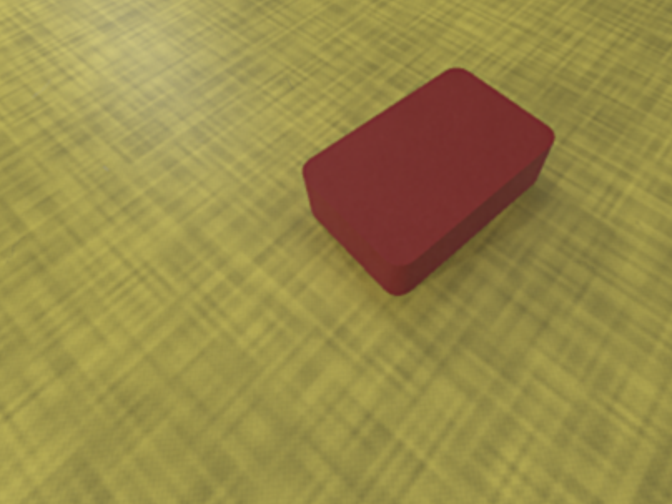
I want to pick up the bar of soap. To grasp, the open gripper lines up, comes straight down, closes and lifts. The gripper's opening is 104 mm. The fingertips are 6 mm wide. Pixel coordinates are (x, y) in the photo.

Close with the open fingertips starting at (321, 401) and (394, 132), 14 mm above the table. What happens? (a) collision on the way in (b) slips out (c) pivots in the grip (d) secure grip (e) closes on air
a
